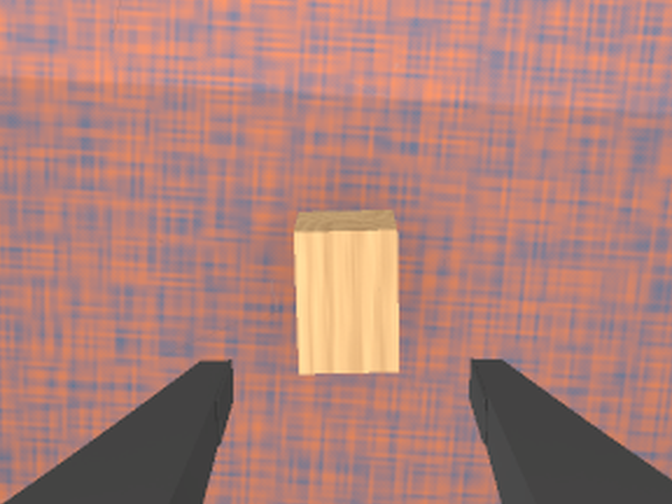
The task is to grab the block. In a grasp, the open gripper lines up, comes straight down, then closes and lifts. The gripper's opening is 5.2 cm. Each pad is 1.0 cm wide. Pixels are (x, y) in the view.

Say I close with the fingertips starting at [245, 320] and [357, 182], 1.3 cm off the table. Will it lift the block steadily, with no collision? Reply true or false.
false
